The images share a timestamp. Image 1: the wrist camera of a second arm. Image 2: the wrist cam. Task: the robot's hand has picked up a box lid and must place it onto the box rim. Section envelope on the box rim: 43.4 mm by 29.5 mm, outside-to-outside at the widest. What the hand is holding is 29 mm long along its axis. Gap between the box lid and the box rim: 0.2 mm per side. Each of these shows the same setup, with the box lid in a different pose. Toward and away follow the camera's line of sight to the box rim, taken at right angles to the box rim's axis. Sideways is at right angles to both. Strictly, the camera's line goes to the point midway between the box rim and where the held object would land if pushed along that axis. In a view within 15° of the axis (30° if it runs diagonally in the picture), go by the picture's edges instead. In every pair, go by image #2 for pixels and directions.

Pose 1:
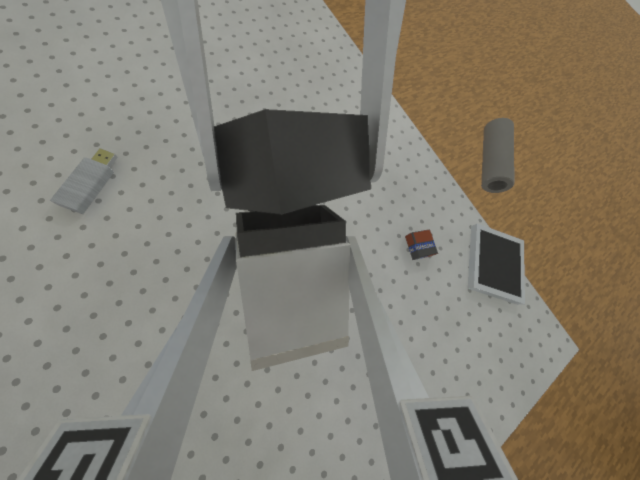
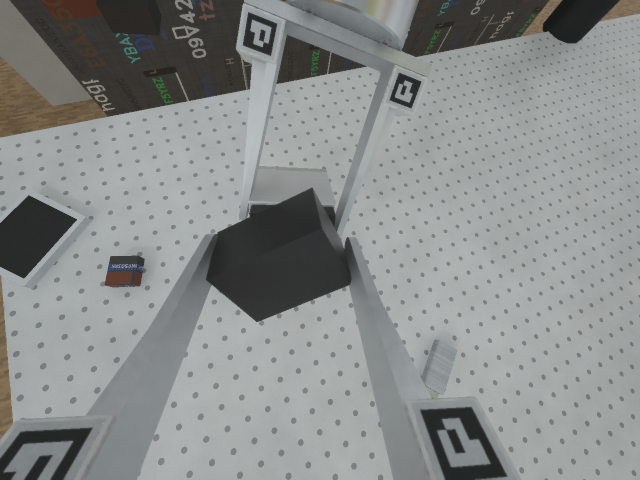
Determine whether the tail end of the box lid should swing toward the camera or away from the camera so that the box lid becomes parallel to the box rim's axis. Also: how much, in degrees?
Toward, 6°
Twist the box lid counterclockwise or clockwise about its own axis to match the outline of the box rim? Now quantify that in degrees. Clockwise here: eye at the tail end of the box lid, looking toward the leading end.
Clockwise, 29°
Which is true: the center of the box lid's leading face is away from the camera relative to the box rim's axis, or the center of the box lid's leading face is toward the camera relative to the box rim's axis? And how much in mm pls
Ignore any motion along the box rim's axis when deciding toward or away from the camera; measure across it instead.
Toward, 7.6 mm
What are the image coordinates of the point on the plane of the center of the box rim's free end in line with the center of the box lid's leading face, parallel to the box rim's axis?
(283, 226)
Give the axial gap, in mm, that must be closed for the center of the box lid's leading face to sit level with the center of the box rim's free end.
9.2 mm

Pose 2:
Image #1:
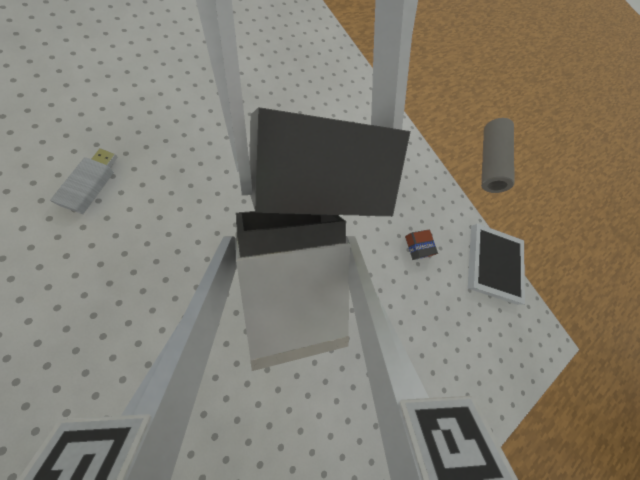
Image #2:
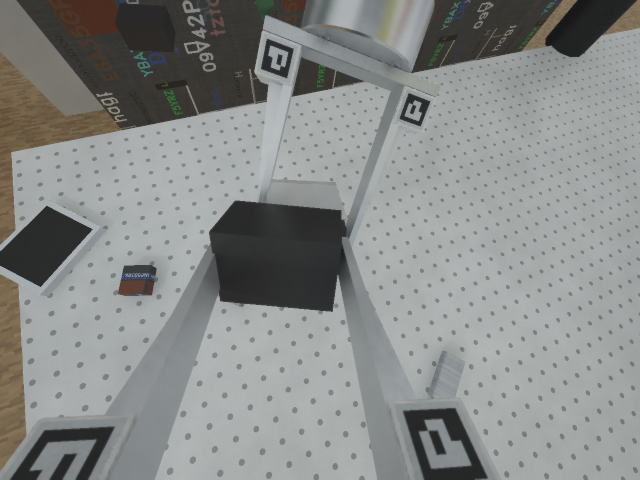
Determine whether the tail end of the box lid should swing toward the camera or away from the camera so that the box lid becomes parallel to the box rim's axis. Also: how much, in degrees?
Away, 1°
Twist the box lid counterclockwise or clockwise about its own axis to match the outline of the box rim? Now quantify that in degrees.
0°
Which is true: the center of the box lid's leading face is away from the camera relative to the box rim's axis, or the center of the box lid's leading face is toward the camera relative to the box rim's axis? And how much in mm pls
Toward, 14.2 mm
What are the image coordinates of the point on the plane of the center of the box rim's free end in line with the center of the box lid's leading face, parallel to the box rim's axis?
(288, 228)
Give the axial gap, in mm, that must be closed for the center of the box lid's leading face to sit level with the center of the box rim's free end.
8.6 mm

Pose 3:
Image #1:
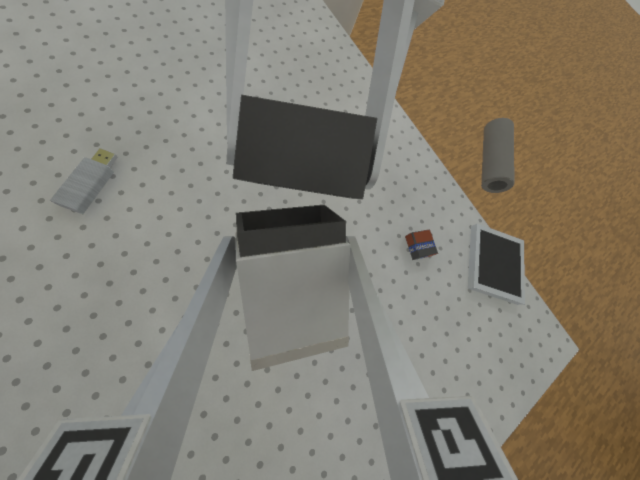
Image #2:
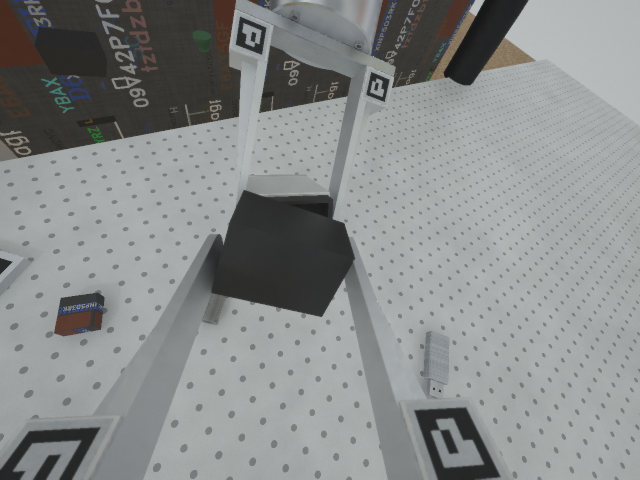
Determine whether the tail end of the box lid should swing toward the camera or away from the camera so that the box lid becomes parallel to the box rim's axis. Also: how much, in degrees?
Toward, 2°
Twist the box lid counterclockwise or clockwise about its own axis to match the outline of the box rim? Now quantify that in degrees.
Counterclockwise, 18°
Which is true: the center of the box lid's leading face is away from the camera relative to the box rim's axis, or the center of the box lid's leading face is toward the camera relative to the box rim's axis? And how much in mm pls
Toward, 2.9 mm
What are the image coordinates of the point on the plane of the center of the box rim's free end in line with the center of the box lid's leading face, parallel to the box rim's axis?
(280, 229)
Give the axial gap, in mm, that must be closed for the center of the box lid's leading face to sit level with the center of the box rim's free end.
11.0 mm

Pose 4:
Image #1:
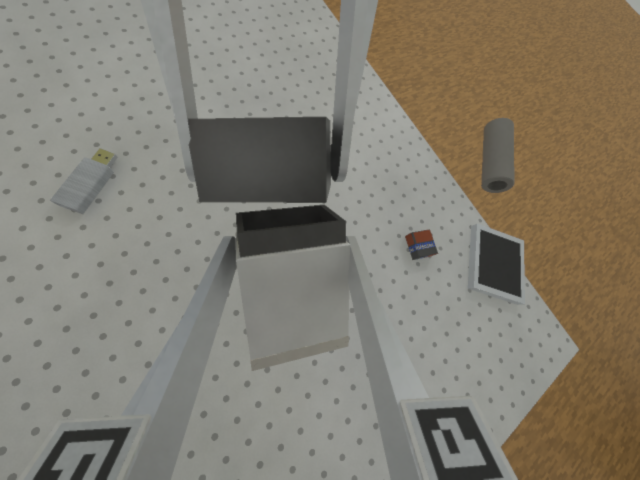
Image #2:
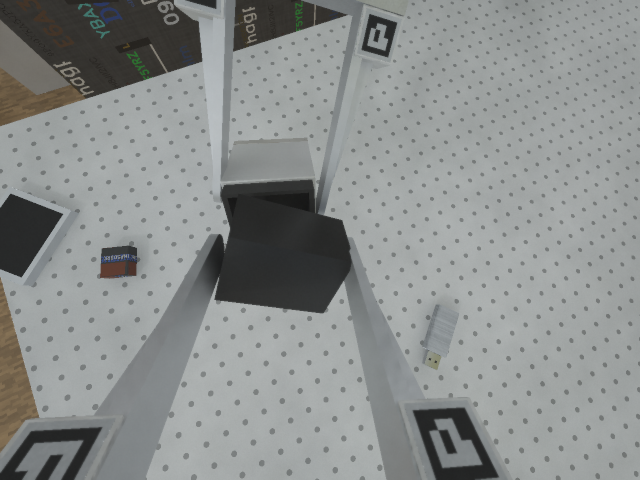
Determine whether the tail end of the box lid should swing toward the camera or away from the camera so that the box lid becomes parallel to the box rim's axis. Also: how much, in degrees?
0°
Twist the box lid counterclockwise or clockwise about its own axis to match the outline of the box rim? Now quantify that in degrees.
Counterclockwise, 22°
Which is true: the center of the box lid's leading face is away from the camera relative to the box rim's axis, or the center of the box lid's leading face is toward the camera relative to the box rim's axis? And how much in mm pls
Away, 3.8 mm
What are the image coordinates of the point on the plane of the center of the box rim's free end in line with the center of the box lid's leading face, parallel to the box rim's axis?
(282, 223)
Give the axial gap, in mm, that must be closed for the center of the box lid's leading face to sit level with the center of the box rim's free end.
9.9 mm
